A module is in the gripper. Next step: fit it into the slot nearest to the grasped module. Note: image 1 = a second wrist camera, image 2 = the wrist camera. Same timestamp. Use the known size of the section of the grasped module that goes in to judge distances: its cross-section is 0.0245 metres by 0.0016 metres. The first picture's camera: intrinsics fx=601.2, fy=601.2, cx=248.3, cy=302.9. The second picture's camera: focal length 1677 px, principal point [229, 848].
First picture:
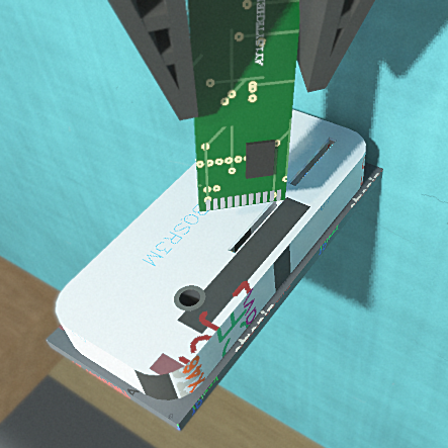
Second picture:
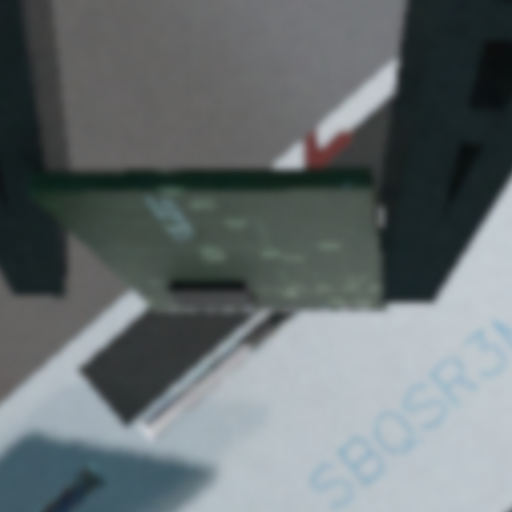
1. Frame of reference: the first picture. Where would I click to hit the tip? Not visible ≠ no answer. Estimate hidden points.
[242, 204]
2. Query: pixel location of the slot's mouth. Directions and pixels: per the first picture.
[256, 223]
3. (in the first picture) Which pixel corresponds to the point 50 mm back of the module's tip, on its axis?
[244, 23]
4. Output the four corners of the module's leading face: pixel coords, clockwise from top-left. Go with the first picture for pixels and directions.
[198, 208], [283, 196], [285, 200], [199, 212]
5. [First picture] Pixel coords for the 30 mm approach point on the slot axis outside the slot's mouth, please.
[247, 142]
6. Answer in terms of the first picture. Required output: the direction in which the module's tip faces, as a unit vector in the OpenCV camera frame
[-0.02, 0.66, 0.75]
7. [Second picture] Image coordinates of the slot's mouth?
[231, 357]
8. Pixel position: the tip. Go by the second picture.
[271, 304]
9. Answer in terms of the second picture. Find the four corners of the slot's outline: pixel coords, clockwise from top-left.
[142, 422], [310, 277], [321, 290], [153, 436]
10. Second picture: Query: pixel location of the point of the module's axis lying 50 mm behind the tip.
[213, 205]
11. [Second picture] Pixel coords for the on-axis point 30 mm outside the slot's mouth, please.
[234, 303]
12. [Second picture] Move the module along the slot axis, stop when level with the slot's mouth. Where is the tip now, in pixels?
[267, 326]
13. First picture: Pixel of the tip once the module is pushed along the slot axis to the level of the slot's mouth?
[246, 234]
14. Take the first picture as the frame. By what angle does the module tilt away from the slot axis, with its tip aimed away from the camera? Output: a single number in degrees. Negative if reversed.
-4
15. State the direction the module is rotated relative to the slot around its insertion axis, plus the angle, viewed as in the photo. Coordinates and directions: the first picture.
clockwise, 41°
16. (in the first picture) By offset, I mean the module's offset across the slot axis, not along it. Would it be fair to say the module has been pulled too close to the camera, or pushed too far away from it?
pulled
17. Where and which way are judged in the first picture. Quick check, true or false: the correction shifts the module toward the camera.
False
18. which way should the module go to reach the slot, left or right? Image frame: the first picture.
right
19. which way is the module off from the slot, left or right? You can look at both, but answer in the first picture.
left
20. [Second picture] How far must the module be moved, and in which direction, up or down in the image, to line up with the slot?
3.3 mm down
